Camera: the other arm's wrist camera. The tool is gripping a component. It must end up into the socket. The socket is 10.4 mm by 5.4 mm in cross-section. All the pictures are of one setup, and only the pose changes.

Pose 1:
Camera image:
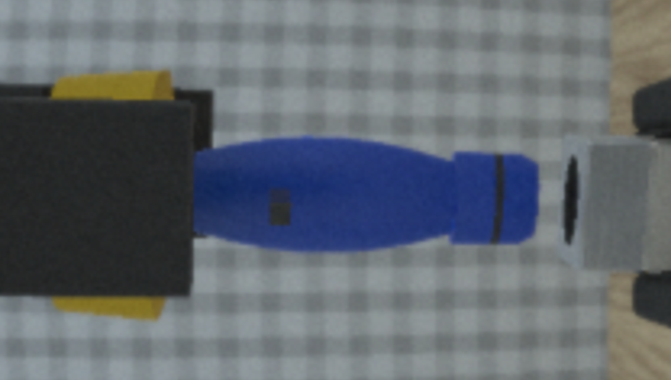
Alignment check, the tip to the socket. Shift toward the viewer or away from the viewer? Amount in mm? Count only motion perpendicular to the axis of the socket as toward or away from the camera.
0.0 mm

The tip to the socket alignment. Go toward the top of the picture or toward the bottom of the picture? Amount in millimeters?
0.0 mm

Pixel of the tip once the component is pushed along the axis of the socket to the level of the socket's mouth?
(570, 200)

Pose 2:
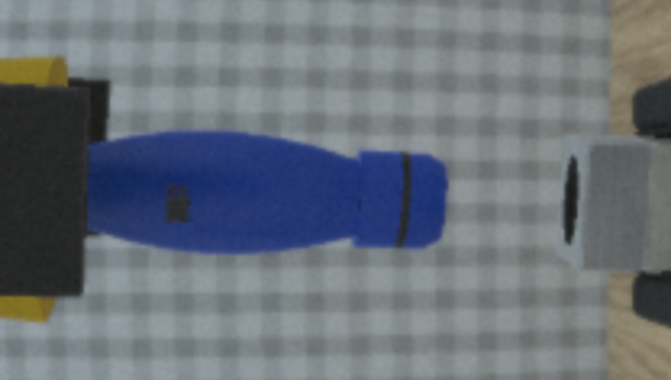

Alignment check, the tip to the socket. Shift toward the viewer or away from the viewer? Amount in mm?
Away, 1.9 mm

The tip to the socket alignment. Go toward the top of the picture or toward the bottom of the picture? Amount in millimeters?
Up, 0.5 mm

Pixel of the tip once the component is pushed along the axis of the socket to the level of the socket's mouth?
(575, 205)

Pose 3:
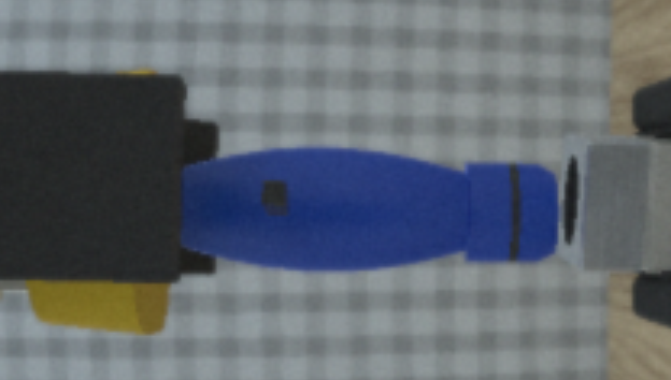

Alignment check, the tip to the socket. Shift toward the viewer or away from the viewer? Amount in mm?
Away, 7.9 mm

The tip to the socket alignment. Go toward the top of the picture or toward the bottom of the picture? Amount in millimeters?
Up, 1.4 mm

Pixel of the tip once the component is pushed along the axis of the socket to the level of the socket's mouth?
(593, 213)

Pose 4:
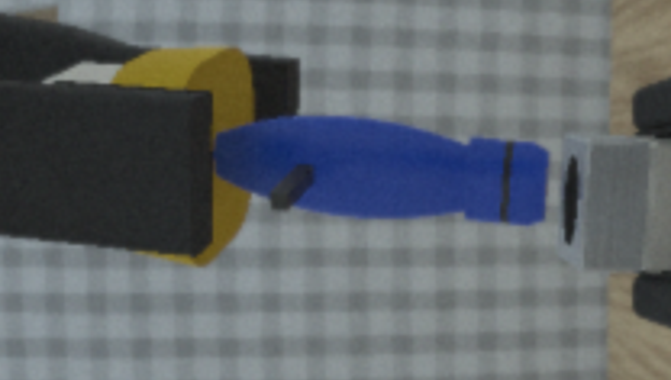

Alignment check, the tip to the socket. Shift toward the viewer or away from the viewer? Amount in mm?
Toward, 3.9 mm

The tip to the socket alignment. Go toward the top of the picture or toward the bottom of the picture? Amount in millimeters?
Down, 1.5 mm

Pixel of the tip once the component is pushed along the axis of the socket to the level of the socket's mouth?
(560, 186)

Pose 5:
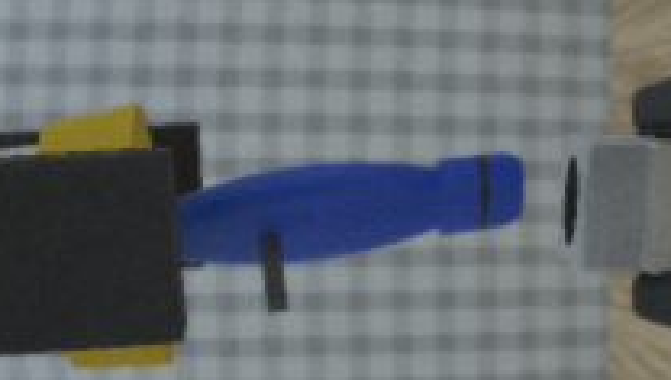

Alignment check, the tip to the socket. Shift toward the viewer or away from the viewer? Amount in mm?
Toward, 1.2 mm

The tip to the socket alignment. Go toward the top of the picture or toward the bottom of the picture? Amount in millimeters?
Down, 1.2 mm

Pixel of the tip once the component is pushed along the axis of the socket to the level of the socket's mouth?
(567, 189)

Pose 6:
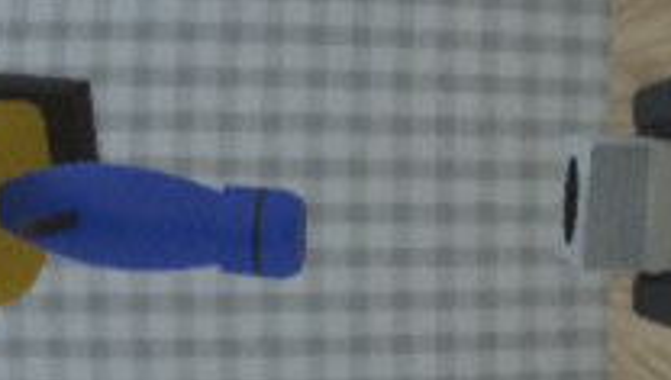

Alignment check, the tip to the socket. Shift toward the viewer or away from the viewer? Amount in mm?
Toward, 5.8 mm

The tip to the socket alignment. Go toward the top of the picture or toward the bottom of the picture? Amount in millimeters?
Up, 4.5 mm

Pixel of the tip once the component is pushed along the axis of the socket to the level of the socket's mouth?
(555, 239)

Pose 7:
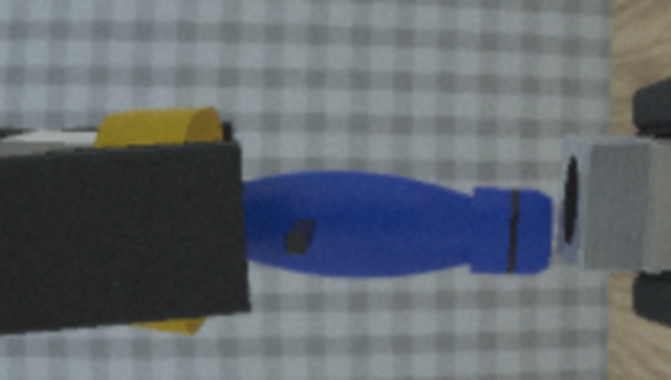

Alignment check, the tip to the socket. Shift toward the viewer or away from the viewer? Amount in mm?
Toward, 4.8 mm

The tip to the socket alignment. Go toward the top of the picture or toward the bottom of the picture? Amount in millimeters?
Up, 3.8 mm

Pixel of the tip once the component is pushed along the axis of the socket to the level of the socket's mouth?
(558, 233)

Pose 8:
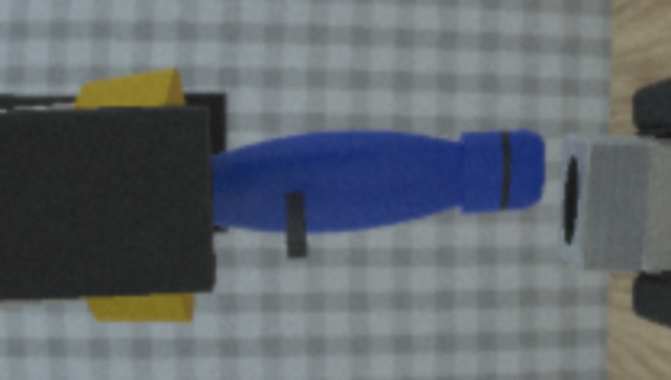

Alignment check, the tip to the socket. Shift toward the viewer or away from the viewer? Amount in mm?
Toward, 3.2 mm

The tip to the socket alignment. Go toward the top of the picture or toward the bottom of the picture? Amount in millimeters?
Down, 3.5 mm

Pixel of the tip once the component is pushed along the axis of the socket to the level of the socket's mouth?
(563, 169)
